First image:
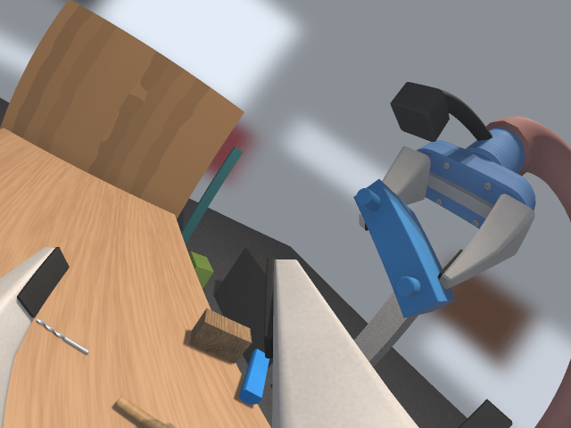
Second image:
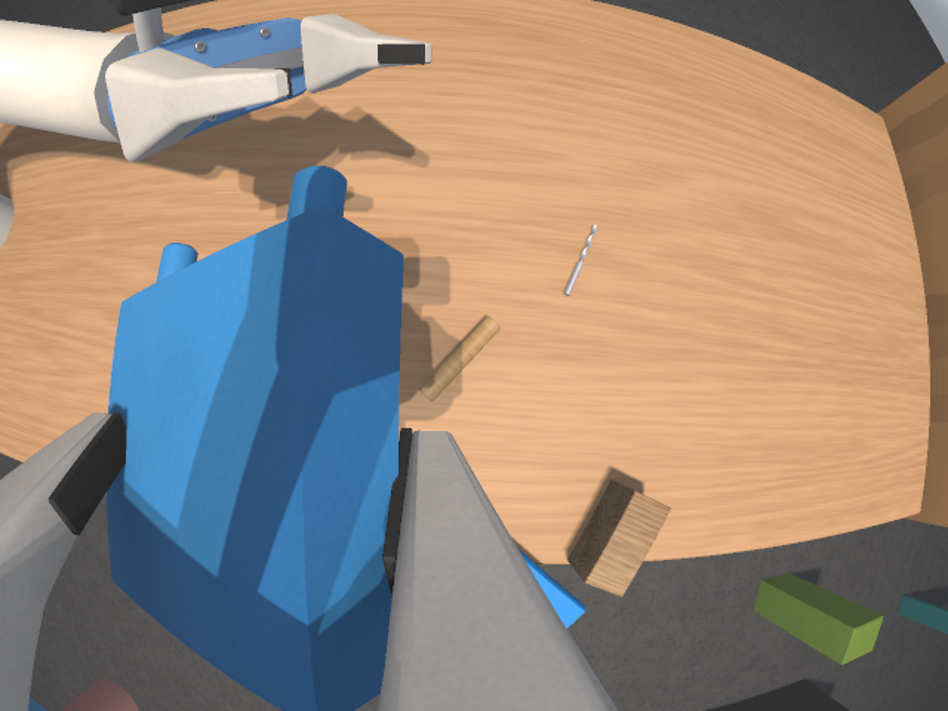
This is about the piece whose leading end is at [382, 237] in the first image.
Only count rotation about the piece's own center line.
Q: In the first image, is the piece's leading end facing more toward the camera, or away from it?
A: Toward
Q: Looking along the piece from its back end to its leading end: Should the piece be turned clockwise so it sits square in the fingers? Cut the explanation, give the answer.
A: Yes
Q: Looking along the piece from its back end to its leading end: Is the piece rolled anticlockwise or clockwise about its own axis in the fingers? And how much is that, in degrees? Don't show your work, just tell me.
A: Anticlockwise, 28 degrees
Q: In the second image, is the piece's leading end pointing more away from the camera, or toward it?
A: Away
